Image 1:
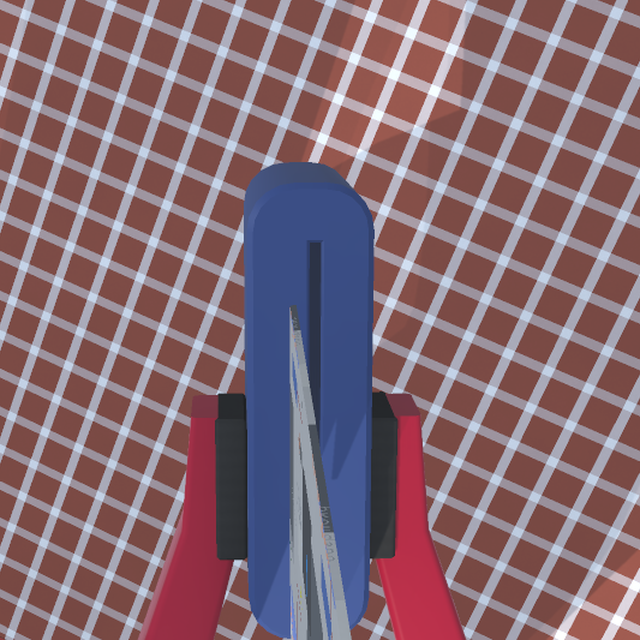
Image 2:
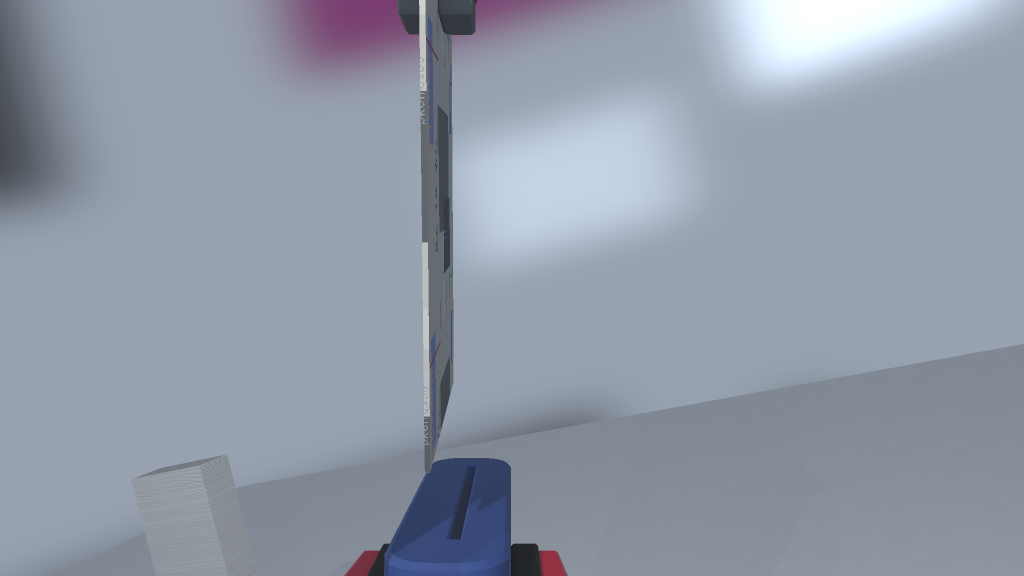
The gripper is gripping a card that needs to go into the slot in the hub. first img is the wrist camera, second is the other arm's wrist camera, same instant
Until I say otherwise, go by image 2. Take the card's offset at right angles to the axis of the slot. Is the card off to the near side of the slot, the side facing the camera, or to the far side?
near
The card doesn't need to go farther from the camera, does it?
Yes, it does.
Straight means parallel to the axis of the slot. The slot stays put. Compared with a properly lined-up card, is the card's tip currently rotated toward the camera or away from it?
The tip is rotated 10° away from the camera.
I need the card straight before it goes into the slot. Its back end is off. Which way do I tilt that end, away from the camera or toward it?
Away from the camera.
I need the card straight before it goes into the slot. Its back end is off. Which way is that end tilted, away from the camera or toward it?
Toward the camera.
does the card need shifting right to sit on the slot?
yes
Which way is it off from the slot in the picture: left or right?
Left
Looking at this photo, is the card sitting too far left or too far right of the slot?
It's sitting too far left.
